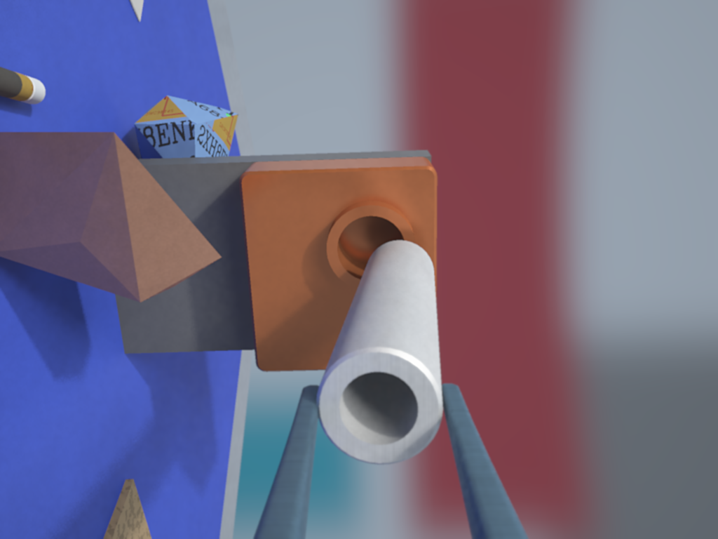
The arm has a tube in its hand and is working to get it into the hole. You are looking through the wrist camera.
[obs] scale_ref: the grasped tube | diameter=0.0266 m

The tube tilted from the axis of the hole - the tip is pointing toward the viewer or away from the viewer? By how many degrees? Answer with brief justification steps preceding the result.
If it were straight, the tube would be seen about 19° from end-on
It's seen about 13° from end-on
Its rear end leans 19 - 13 = 6° toward the viewer, so its tip points away from the viewer
Answer: 6° away
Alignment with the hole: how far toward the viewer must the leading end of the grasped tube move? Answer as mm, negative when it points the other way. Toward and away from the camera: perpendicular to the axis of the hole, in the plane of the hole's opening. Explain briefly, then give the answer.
Tip at (399, 273), hole at (371, 249)
Gap along the axis ≈ 10.1 mm
Pushed straight in, it lands at (398, 265)
Its miss has a component of 19.7 px away from the viewer
Scale that way ≈ 2.36 px/mm
Offset = 19.7 / 2.36 = 8.3 mm
Answer: 8.3
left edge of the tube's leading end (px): (366, 277)
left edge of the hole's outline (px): (337, 253)
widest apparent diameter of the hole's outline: 68 px
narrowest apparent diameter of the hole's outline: 65 px
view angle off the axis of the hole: 17°
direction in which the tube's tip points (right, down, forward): [0.10, -0.22, 0.97]
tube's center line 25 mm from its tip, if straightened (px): (403, 296)
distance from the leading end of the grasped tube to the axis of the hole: 13.0 mm
